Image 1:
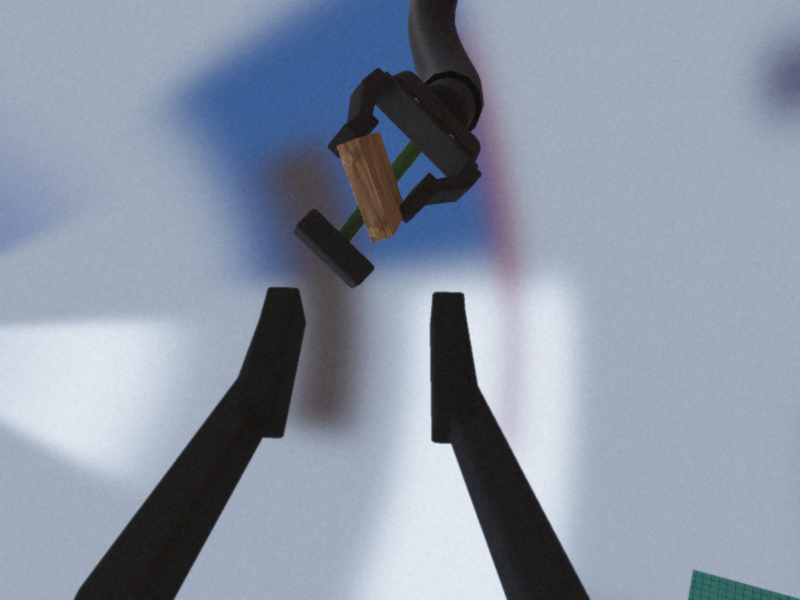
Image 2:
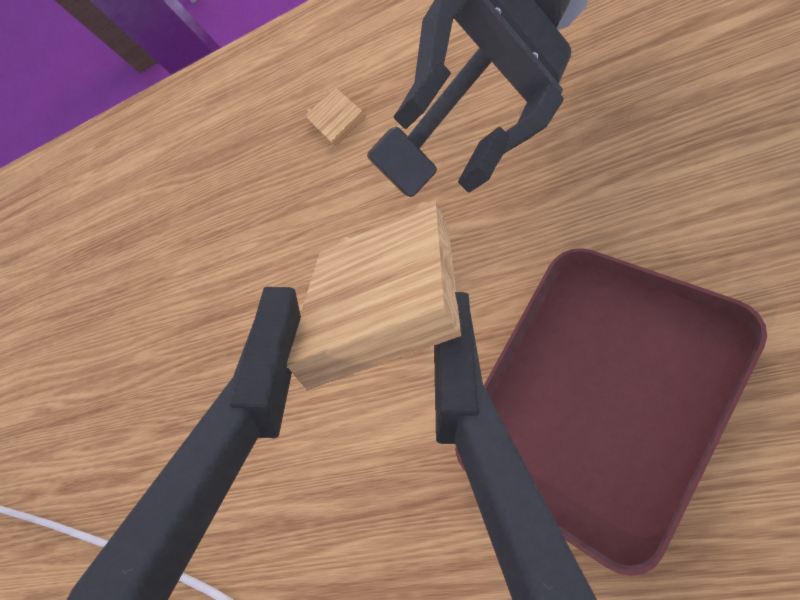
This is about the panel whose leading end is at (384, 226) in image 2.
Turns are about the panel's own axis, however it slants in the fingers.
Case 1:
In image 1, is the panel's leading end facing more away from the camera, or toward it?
Toward
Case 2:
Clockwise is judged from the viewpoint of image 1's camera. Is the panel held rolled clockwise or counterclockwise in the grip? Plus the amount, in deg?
Clockwise, 28°
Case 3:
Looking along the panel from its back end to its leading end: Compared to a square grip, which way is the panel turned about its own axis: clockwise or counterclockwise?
Counterclockwise
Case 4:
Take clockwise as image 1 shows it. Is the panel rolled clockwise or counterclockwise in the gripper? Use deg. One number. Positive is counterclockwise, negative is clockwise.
-28
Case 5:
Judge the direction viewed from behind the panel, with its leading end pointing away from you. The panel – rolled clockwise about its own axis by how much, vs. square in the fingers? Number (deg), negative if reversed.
-28
